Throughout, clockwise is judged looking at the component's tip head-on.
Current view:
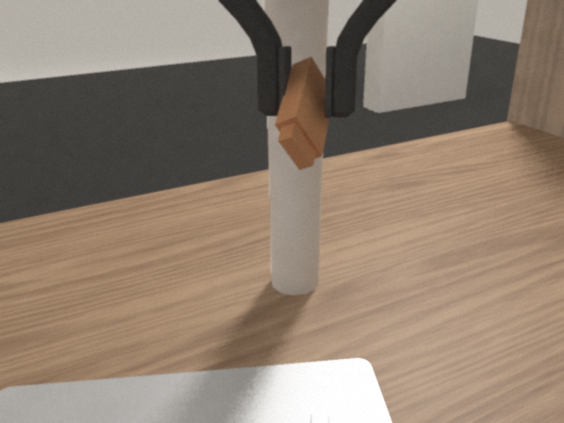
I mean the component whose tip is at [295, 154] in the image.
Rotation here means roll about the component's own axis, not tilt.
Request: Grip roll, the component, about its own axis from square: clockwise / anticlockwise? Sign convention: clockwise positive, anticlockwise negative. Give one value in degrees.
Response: -26.5
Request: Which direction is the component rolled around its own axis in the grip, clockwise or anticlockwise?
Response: anticlockwise
